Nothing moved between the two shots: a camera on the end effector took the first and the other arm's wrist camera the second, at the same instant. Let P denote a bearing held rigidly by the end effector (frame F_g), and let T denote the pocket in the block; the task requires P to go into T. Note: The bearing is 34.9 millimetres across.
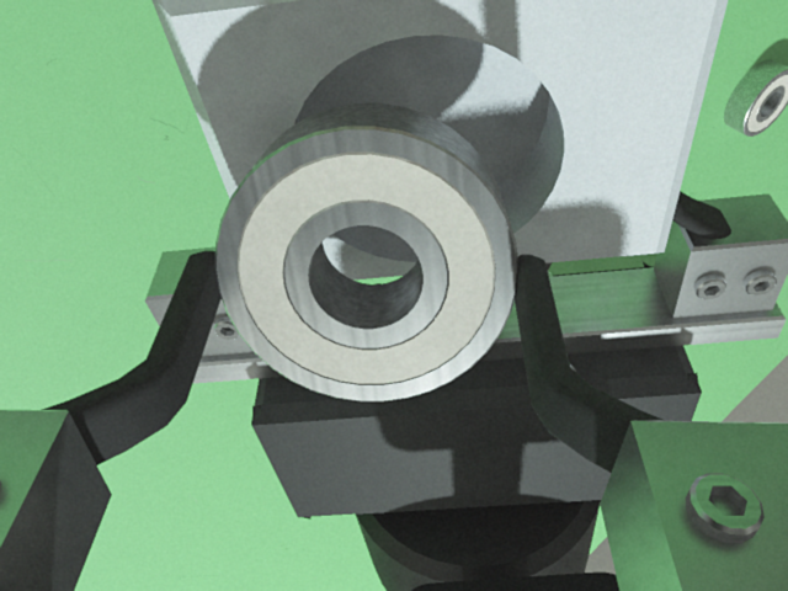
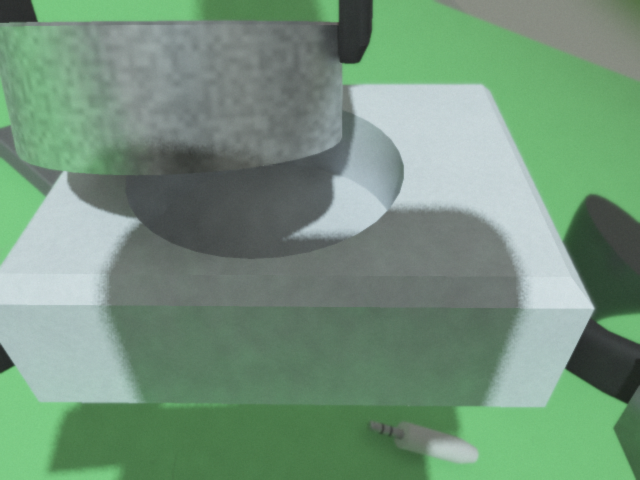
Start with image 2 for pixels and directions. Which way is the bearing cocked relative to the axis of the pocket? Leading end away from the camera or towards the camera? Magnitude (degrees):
towards, 20°

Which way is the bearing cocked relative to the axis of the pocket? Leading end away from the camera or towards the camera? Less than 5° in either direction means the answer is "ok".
towards

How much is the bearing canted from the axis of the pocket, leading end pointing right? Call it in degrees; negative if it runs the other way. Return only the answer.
-4

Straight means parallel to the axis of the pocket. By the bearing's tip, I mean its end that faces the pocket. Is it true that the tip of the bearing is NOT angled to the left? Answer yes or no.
no

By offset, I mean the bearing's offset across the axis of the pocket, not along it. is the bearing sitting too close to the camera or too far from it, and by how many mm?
too close to the camera, 3.5 mm

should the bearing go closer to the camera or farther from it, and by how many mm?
farther from the camera, 3.5 mm

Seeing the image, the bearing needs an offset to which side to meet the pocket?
The right
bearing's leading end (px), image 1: (372, 238)
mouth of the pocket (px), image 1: (426, 166)
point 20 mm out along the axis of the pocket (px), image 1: (433, 276)
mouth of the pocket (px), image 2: (266, 164)
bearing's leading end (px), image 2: (189, 136)
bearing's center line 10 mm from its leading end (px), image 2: (180, 43)
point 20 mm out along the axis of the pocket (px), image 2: (252, 4)
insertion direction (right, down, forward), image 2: [0.01, 0.75, 0.66]
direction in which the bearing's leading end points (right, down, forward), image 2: [0.01, 0.93, 0.36]
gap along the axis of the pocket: 7.2 mm
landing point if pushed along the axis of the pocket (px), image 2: (199, 188)
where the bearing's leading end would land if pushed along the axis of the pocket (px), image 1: (373, 203)
